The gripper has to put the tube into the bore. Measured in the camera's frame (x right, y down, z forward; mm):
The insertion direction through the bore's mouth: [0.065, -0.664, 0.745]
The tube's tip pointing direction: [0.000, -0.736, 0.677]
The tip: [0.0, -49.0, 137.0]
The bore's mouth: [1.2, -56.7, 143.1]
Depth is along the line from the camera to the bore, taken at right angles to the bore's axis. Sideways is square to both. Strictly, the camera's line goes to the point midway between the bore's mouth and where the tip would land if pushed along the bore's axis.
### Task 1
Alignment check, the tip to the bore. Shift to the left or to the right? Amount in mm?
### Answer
0.3 mm right
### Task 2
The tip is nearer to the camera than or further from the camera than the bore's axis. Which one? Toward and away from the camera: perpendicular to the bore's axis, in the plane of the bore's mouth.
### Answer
Further
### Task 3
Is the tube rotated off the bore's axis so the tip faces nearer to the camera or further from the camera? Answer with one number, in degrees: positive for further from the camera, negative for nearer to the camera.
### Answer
-5
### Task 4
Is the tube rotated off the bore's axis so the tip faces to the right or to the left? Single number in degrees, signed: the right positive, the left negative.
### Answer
-5
